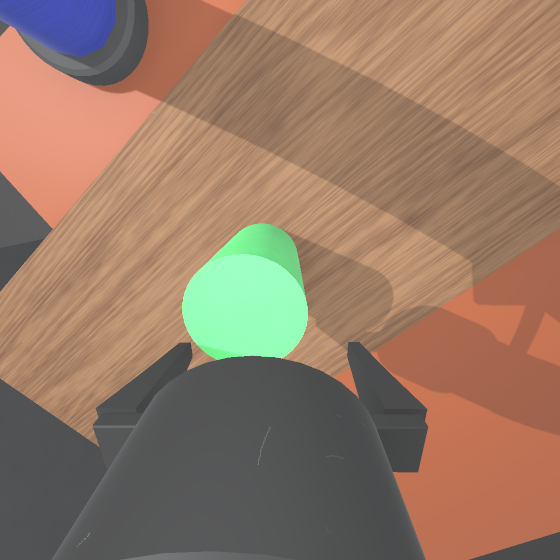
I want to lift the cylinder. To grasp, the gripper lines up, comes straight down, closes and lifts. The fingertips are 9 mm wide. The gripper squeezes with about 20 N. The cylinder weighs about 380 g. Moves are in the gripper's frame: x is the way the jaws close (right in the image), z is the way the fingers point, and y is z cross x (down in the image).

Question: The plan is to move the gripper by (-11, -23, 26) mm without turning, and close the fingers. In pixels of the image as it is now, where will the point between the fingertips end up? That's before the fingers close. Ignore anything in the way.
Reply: (253, 293)

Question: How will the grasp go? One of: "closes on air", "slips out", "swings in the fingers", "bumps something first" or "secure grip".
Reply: secure grip
